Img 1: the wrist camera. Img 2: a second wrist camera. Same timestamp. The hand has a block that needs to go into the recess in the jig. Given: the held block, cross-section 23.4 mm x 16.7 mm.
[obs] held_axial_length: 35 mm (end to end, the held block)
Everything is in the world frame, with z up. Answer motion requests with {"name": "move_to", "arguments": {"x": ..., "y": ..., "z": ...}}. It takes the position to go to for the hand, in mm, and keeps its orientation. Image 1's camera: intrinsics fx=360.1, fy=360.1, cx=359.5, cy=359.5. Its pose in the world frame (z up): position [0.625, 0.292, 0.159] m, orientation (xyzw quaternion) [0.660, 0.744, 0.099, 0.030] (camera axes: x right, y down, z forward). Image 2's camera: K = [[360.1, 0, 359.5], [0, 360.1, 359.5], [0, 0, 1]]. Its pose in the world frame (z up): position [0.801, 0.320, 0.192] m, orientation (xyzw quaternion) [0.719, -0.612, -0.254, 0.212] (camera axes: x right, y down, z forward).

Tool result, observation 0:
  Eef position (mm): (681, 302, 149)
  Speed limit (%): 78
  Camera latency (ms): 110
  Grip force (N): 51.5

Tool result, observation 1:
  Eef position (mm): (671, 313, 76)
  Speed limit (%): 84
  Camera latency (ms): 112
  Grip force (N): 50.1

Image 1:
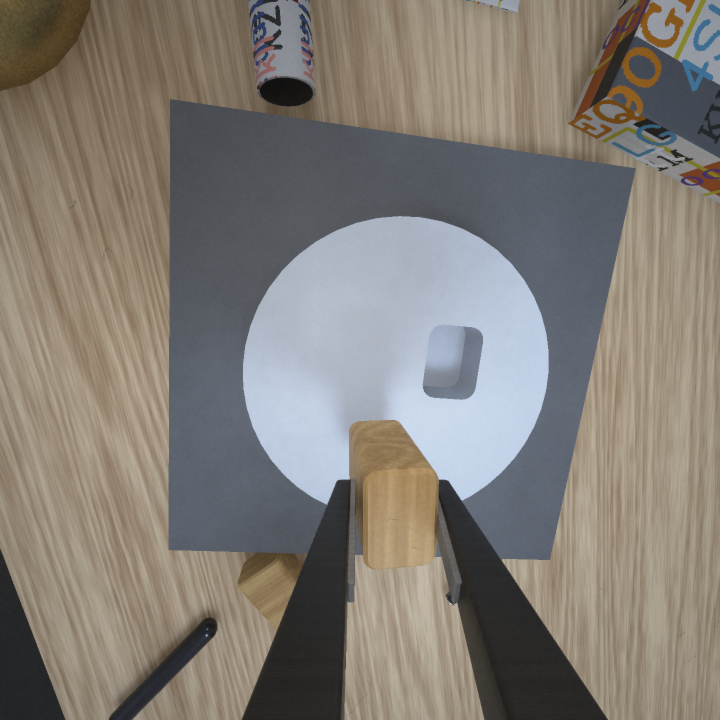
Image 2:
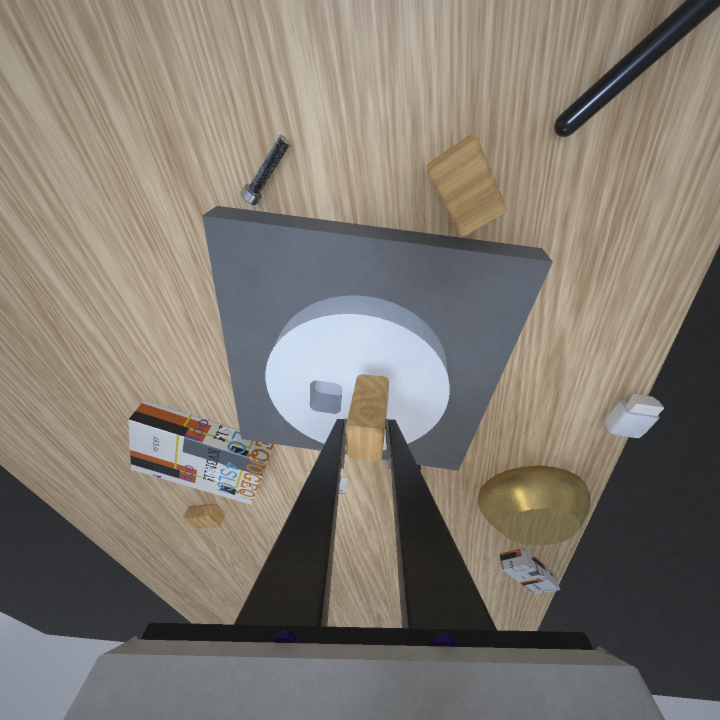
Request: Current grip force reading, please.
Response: 50.1 N

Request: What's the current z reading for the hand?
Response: 76 mm

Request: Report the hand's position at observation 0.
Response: (681, 302, 149)

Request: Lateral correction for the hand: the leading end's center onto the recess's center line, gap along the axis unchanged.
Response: {"name": "move_to", "arguments": {"x": 642, "y": 339, "z": 76}}
